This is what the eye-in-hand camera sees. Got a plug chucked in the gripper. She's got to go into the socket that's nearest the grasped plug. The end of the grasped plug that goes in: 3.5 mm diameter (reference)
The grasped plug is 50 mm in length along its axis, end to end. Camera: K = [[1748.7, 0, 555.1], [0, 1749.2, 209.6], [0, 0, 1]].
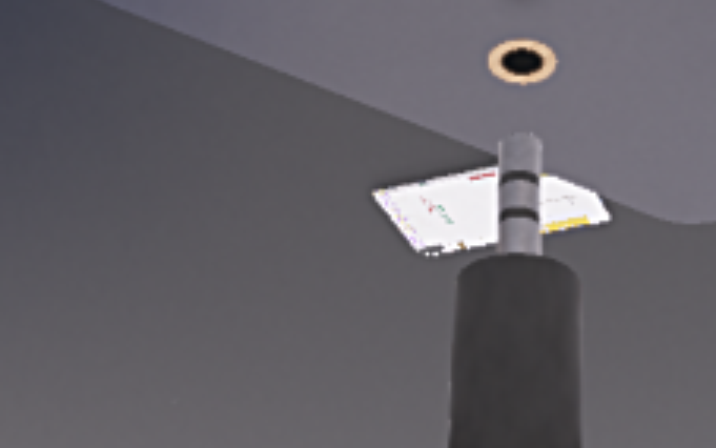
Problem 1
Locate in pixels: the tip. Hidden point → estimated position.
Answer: (520, 140)
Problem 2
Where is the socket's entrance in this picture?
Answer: (522, 61)
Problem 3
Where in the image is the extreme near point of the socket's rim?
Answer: (522, 47)
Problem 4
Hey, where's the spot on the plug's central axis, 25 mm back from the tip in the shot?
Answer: (515, 415)
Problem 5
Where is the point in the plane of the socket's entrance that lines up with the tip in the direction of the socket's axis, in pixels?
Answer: (521, 60)
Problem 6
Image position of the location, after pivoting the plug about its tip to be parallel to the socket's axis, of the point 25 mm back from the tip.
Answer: (516, 415)
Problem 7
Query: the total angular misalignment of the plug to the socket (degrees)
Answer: 0°
